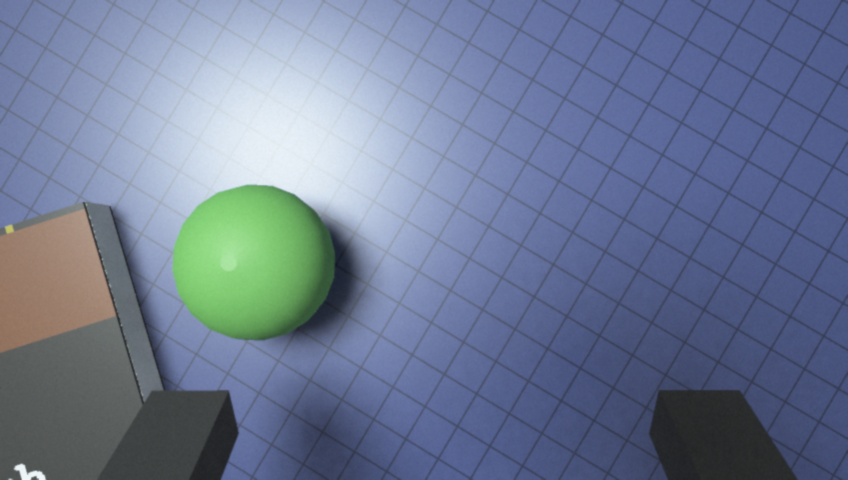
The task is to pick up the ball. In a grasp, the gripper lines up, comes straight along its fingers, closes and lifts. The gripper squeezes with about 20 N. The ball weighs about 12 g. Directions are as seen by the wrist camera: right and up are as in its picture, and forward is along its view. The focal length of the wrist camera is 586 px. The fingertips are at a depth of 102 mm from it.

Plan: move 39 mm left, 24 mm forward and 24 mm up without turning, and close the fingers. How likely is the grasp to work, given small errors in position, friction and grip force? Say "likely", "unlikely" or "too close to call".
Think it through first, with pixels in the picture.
Open fingertips: (92, 263) and (425, 260)
Their height above the table: 17 mm
Way in: clear.
The fingers overlap it by 16 mm from their tips.
Width at the pads: 32 mm
Once gripped, the pads press on it about 10° from head-on.
Weight: about 12 g
Center of mass: (256, 262)
The pads can hold that.
Answer: likely

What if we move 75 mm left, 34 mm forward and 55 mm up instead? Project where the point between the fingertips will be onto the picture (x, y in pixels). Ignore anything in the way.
(114, 125)

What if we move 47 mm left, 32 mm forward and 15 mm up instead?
(230, 298)

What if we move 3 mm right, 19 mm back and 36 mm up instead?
(464, 189)

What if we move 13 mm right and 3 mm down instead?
(517, 419)

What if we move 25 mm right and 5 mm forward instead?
(576, 396)
